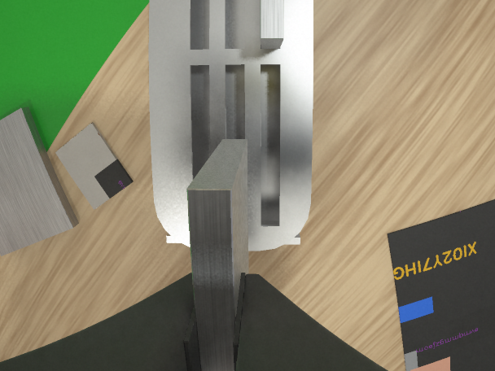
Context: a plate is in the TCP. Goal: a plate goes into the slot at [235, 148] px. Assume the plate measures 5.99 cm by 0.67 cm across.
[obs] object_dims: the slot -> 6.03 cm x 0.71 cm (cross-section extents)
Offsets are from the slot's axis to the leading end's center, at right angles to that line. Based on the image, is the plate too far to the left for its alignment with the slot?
No
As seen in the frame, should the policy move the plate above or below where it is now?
Above
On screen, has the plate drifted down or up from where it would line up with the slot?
Down
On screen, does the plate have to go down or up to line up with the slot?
Up
